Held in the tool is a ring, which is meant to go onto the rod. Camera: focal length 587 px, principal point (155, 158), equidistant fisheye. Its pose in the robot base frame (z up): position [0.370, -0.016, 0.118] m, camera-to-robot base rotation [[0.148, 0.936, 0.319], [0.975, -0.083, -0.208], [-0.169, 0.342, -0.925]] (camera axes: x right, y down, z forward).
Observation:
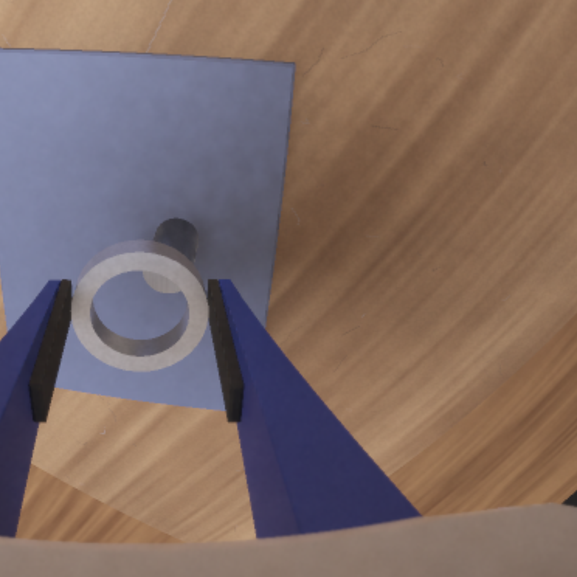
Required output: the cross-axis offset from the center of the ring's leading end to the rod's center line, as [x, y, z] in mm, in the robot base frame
[1.8, 2.8, 0.0]
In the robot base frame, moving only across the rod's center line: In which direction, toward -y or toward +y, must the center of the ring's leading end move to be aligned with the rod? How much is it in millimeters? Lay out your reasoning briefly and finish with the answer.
Move to the right ≈ 3.3 mm, along [0.40, 0.92, 0.00]
Move away from the viewer ≈ 0.5 mm, along [0.92, -0.40, 0.00]
y: 3.3 × 0.92 + 0.5 × -0.4 = 2.8 mm
Answer: +y, 2.8 mm
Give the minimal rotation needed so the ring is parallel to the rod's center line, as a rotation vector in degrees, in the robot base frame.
[11, 5, 0]
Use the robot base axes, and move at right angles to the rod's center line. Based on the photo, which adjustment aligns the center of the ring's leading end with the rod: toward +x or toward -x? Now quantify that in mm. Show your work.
Move to the right ≈ 3.3 mm, along [0.40, 0.92, 0.00]
Move away from the viewer ≈ 0.5 mm, along [0.92, -0.40, 0.00]
x: 3.3 × 0.4 + 0.5 × 0.92 = 1.8 mm
Answer: +x, 1.8 mm
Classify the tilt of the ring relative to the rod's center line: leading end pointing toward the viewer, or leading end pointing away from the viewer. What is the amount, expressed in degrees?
Away, 9°
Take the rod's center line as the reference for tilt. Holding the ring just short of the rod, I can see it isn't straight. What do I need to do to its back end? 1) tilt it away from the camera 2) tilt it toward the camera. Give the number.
1
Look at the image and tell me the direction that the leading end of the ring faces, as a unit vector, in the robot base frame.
[0.09, -0.19, -0.98]
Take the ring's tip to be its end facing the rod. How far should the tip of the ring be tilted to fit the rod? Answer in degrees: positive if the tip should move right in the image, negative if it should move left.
+8°
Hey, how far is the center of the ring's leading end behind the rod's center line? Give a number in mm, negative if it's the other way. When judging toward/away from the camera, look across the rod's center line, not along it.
-0.5
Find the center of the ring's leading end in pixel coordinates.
(140, 299)
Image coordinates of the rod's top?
(166, 273)
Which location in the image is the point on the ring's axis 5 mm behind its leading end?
(139, 312)
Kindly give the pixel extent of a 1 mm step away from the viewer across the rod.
4.2
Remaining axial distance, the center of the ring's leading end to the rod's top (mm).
12.3 mm
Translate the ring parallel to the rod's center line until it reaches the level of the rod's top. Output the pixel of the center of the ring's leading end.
(151, 266)
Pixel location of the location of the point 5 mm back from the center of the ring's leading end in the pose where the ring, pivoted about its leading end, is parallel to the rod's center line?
(134, 315)
